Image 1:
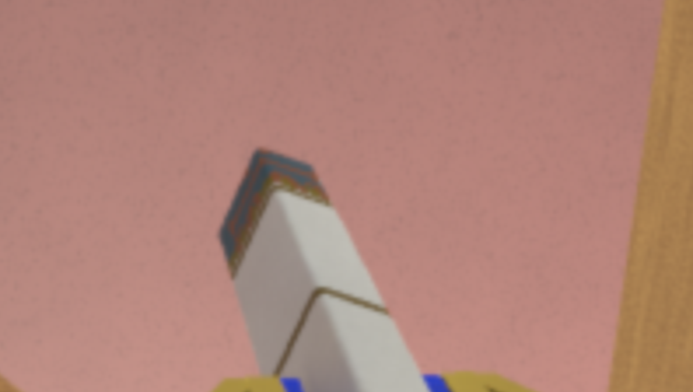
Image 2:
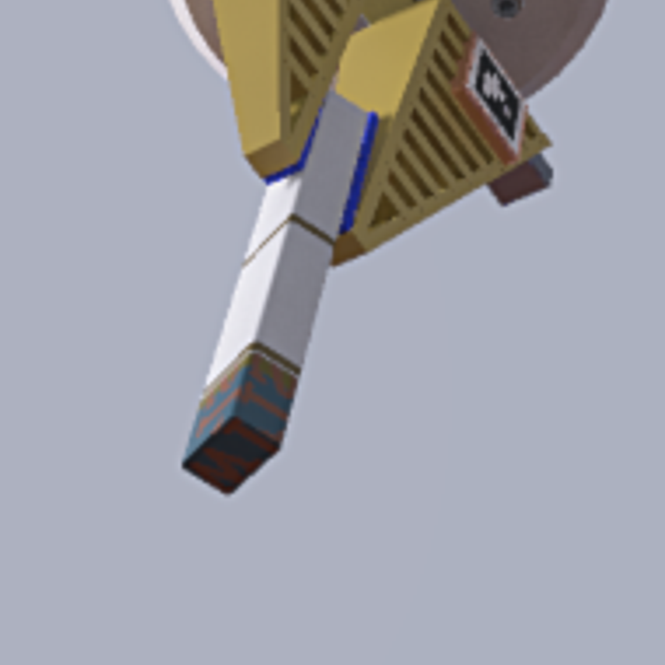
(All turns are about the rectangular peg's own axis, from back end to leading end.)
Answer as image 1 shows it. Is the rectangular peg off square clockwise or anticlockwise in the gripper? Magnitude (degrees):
21° clockwise
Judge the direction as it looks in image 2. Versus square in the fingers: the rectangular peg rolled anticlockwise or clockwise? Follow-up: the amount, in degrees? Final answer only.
21° anticlockwise
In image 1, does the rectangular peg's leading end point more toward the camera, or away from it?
away
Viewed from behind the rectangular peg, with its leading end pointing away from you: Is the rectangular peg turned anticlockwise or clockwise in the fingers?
clockwise
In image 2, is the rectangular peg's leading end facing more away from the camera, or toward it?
toward
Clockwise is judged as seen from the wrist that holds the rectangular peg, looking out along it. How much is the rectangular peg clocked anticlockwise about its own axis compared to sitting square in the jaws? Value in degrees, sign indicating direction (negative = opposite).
-21
